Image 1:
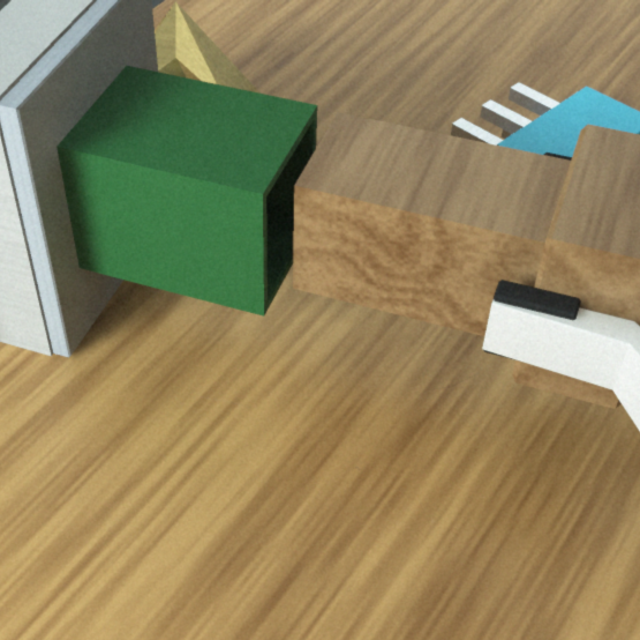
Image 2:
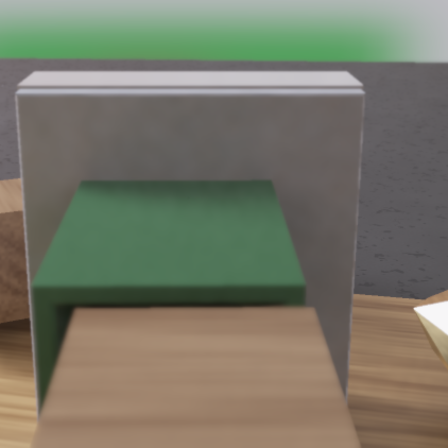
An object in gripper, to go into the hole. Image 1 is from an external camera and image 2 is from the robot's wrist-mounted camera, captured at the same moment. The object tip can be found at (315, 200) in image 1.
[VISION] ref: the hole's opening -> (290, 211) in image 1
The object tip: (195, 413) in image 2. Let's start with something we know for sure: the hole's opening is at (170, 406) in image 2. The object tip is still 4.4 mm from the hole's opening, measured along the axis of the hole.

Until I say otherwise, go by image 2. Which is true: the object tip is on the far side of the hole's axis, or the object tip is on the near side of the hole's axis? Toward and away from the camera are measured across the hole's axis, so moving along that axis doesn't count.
near side
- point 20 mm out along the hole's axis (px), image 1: (380, 233)
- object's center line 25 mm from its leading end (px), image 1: (429, 227)
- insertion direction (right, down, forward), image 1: [-0.94, -0.27, 0.23]
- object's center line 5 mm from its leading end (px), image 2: (195, 437)
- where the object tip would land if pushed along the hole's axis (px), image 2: (195, 393)
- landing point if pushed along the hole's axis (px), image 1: (295, 196)
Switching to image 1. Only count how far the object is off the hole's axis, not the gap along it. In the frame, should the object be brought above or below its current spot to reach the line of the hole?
Below
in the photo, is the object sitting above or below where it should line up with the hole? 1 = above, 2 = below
1
